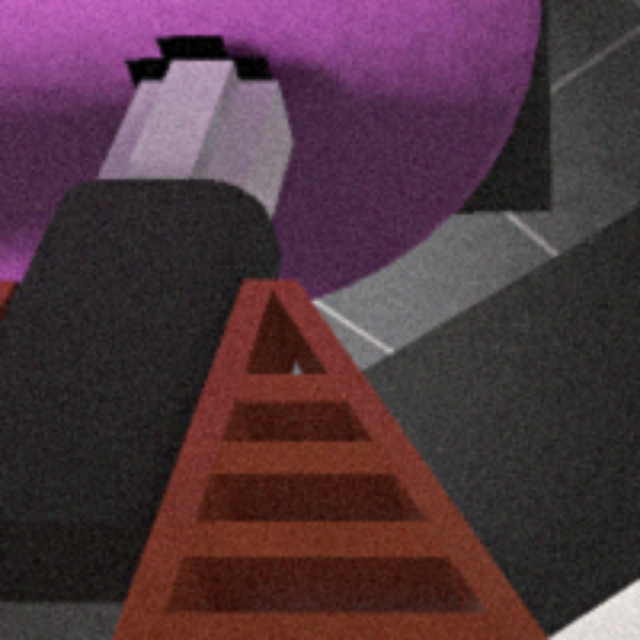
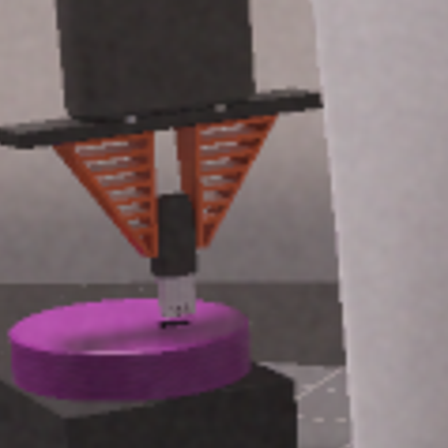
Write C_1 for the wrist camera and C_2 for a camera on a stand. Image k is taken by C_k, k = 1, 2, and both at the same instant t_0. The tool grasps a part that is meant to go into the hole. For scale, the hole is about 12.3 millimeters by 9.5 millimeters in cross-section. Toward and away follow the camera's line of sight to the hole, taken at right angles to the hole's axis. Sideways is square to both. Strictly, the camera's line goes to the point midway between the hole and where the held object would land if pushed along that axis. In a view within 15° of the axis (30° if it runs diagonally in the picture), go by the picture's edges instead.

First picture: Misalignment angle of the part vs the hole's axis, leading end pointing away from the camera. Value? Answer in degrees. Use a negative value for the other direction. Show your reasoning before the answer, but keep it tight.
If it were straight, the part would be seen about 40° from end-on
It's seen about 41° from end-on
Its rear end leans 41 - 40 = 1° farther from the camera, so its leading end points closer to the camera
Answer: -1
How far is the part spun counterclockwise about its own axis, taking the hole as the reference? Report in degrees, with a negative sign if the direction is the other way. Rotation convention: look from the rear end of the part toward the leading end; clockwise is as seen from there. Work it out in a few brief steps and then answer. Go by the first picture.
Across its leading end, its midline runs from (153, 111) to (286, 111)
Matched to the hole, that would run from (153, 111) to (286, 111)
So it's rolled about 0°
Answer: 0
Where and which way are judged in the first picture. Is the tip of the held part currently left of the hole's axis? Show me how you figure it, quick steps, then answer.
Leading end at (219, 111), hole at (206, 91)
Gap along the axis ≈ 3.1 mm
Pushed straight in, it lands at (226, 89)
Its miss has a component of 19.0 px right
Scale that way ≈ 11.96 px/mm
Offset = 19.0 / 11.96 = 1.6 mm
Answer: No
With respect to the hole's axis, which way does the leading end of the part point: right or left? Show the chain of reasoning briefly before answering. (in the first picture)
Leading end at (219, 111)
30 mm back along its center line: (119, 384)
If it were straight, that would be at (135, 384)
The difference has a component of 14.9 px left
At about 15.69 px/mm, that's 14.9 / 15.69 = 0.9 mm
Its rear end leans asin(0.9 / 30) = 2° that way, so its leading end points right
Answer: Right
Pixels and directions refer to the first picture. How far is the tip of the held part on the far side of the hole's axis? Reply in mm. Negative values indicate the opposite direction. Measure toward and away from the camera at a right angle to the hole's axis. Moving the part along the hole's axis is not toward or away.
-1.0
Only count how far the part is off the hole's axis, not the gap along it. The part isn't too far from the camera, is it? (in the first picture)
No, it isn't.
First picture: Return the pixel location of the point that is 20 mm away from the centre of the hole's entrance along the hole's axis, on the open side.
(153, 250)
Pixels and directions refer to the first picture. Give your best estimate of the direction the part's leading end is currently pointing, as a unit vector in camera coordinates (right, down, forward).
[0.00, -0.74, 0.68]
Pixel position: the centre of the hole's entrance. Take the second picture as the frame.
(174, 323)
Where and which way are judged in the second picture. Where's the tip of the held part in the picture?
(178, 314)
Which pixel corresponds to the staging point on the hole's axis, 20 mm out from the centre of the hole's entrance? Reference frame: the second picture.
(171, 269)
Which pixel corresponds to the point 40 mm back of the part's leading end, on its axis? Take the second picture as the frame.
(169, 205)
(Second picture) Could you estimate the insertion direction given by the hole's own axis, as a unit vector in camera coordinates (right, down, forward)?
[0.04, 0.97, 0.24]
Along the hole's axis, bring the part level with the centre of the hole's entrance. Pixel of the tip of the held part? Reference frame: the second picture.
(178, 322)
